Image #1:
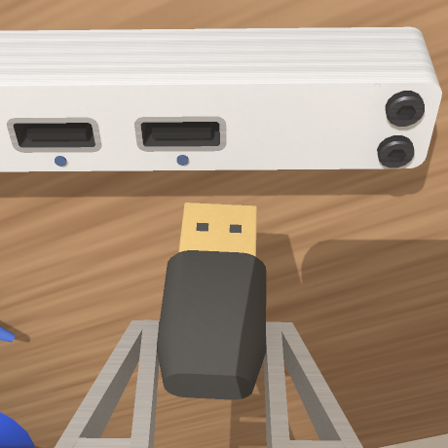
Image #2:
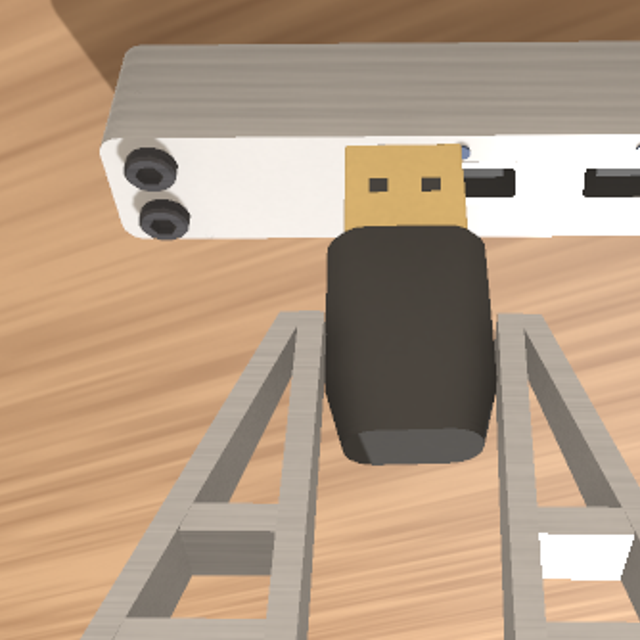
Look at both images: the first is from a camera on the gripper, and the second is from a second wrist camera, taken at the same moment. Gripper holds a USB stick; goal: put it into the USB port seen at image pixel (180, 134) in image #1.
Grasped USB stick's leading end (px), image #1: [220, 212]
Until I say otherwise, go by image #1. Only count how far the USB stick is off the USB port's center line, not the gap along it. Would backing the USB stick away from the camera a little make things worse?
Yes
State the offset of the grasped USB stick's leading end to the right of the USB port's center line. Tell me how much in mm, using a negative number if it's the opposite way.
6.9
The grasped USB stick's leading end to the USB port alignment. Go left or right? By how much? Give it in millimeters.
Left, 6.9 mm
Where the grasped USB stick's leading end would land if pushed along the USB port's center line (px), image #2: [404, 113]
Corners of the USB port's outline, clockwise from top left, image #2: [405, 168], [516, 167], [514, 197], [407, 198]
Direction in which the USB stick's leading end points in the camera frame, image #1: [0.04, -0.72, 0.69]
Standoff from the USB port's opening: 6.7 mm
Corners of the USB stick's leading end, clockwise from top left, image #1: [184, 201], [257, 204], [255, 224], [184, 220]
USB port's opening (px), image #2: [461, 183]
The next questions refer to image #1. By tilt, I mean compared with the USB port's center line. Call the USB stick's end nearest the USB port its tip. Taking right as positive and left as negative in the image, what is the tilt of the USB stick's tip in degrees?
3°
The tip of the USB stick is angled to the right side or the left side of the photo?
It is angled to the right side.
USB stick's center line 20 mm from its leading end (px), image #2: [408, 316]
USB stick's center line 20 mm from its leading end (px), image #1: [213, 307]
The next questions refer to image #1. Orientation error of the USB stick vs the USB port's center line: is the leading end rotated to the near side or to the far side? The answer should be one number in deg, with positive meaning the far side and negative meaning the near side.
1
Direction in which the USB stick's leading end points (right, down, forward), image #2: [-0.04, -0.75, 0.66]
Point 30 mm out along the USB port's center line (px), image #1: [171, 278]
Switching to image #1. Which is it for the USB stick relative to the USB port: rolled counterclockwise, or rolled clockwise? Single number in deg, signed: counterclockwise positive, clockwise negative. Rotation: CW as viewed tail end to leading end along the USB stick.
-2
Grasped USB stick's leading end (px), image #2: [403, 157]
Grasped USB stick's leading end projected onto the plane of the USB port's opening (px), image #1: [220, 185]
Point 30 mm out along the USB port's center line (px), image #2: [466, 409]
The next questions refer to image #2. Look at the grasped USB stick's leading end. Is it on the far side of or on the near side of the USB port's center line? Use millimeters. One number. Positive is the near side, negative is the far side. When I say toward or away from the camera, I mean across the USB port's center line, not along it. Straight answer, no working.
11.3
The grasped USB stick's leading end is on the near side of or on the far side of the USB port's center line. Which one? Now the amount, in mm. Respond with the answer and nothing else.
Near side, 11.3 mm
